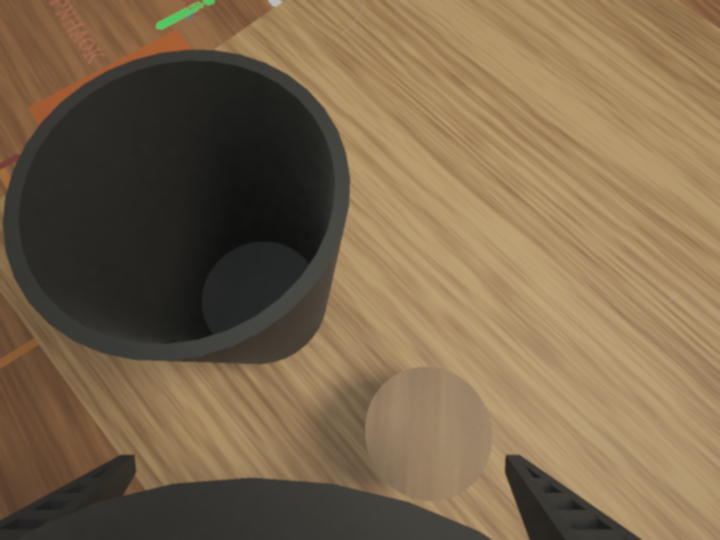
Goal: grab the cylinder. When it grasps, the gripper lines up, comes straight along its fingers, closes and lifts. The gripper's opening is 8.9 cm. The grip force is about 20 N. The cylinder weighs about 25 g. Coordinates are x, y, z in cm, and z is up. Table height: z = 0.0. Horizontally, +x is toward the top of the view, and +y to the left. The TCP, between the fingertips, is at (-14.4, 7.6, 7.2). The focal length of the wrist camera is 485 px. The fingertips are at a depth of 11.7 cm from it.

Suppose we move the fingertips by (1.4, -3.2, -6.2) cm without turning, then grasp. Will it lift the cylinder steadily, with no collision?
Yes.
